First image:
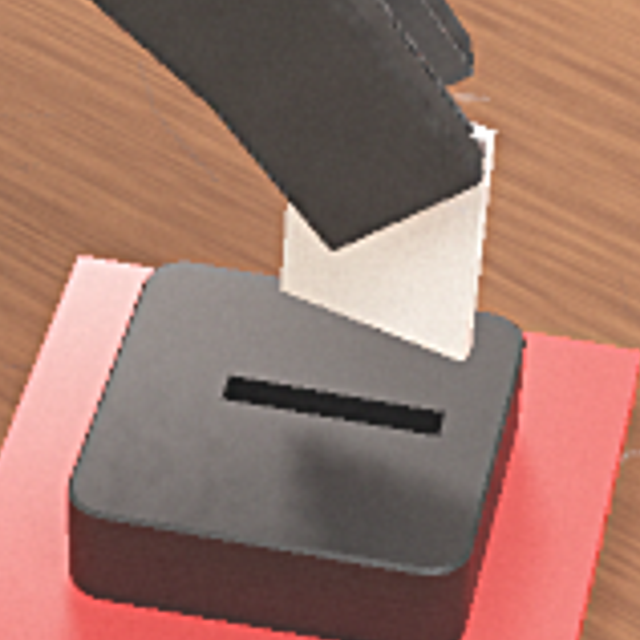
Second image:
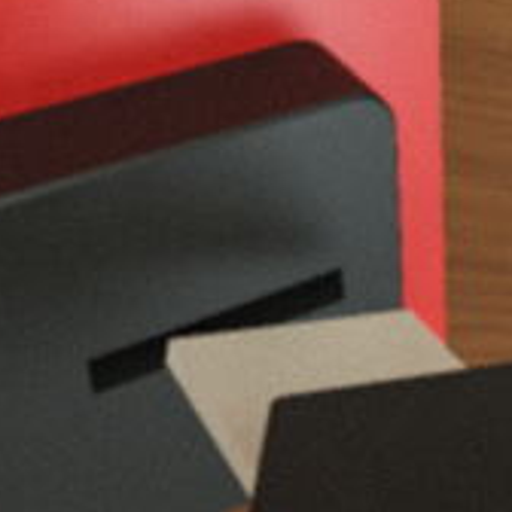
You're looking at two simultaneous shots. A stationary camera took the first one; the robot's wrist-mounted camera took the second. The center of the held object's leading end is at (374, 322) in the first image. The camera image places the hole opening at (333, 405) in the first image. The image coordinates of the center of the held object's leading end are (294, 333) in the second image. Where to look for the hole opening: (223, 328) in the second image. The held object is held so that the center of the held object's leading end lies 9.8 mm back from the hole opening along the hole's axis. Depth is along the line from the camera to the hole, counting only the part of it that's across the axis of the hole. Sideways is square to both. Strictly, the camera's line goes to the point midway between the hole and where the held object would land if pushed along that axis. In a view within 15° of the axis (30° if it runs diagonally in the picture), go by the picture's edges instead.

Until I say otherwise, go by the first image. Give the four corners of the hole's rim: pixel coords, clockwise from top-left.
(229, 374), (445, 412), (438, 436), (220, 399)
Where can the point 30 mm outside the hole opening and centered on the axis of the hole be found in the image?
(342, 211)
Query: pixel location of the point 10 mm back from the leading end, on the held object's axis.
(381, 254)
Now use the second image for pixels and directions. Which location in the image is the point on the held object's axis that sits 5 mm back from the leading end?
(318, 363)
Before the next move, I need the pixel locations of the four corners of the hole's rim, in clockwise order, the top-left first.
(86, 360), (342, 266), (344, 299), (92, 396)
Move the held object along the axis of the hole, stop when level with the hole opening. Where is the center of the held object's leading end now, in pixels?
(252, 275)
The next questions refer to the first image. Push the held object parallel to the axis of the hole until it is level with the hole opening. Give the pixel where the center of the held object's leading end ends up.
(371, 383)
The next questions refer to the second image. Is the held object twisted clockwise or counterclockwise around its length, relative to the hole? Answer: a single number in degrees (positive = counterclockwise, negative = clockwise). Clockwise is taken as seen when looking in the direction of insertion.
-16.5
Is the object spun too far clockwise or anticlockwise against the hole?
clockwise
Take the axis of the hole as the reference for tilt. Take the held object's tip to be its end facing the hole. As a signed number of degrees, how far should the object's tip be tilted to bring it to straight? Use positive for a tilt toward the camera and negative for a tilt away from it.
+2.7°
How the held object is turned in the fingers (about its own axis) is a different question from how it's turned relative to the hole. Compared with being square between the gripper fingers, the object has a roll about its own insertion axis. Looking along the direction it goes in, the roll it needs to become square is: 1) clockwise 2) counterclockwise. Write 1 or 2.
2
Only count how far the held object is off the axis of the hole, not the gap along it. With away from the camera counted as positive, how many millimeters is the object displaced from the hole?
-3.3 mm
